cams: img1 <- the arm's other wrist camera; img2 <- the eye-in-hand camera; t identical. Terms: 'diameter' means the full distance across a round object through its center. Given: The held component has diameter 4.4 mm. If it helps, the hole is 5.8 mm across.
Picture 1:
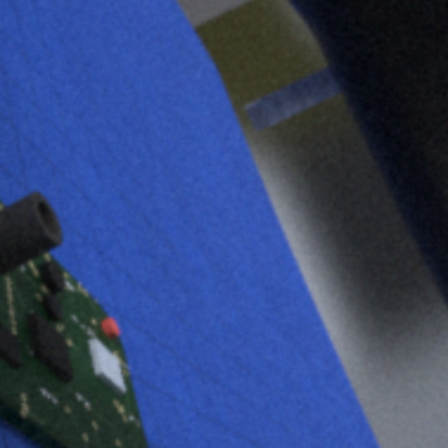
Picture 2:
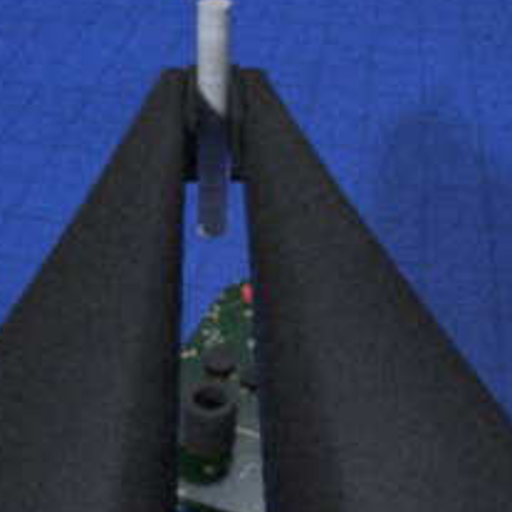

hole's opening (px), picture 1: (47, 217)
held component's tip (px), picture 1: (251, 119)
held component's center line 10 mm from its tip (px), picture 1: (310, 90)
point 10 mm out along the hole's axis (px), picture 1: (102, 188)
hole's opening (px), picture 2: (210, 397)
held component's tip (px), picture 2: (211, 229)
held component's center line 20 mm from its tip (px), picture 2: (213, 114)
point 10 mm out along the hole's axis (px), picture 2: (210, 356)
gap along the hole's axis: 35.1 mm
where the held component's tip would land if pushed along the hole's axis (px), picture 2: (210, 390)
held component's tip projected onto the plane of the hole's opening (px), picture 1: (52, 220)
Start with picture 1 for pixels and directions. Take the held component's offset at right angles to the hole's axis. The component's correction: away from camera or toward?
Toward the camera.
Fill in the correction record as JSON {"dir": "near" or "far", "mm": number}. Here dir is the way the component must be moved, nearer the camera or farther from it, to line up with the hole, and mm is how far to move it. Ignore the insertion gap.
{"dir": "near", "mm": 1.6}
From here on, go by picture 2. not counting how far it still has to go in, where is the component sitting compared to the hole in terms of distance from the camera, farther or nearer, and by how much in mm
farther, 1.8 mm
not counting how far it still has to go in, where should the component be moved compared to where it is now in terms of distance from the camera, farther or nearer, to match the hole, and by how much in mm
nearer, 1.8 mm
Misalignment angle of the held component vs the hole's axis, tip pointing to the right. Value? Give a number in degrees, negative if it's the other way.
-0.2
